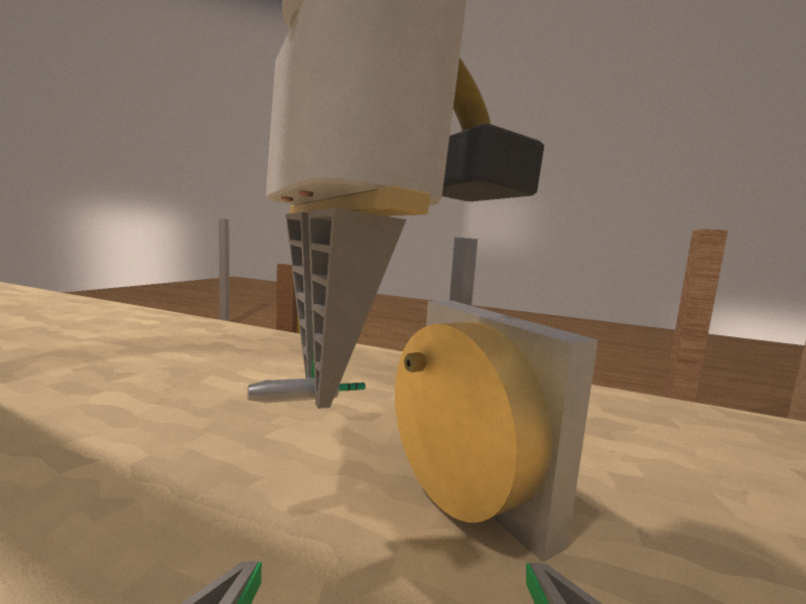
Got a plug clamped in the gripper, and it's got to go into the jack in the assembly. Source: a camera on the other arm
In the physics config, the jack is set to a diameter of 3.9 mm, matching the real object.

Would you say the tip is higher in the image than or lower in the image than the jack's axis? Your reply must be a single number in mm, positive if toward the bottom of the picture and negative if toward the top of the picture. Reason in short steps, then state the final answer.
Tip at (364, 385), jack at (408, 363)
Gap along the axis ≈ 25.2 mm
Pushed straight in, it lands at (410, 378)
Its miss has a component of 15.4 px toward the bottom of the picture
Scale that way ≈ 2.04 px/mm
Offset = 15.4 / 2.04 = 7.5 mm
=> +7.5
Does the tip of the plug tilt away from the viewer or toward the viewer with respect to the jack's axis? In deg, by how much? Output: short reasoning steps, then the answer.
Tip at (364, 385)
50 mm back along its center line: (249, 392)
If it were straight, that would be at (251, 404)
The difference has a component of 1.4 px away from the viewer
At about 0.49 px/mm, that's 1.4 / 0.49 = 2.9 mm
Its tail end leans asin(2.9 / 50) = 3° that way, so its tip points toward the viewer
=> Toward, 3 degrees
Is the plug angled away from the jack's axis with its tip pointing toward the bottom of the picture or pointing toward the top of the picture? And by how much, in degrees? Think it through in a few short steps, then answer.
Tip at (364, 385)
50 mm back along its center line: (249, 392)
If it were straight, that would be at (251, 404)
The difference has a component of 11.9 px toward the top of the picture
At about 2.54 px/mm, that's 11.9 / 2.54 = 4.7 mm
Its tail end leans asin(4.7 / 50) = 5° that way, so its tip points toward the bottom of the picture
=> Down, 5 degrees
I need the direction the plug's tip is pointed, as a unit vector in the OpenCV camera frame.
[0.88, 0.04, 0.46]
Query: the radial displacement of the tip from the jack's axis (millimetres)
7.6 mm
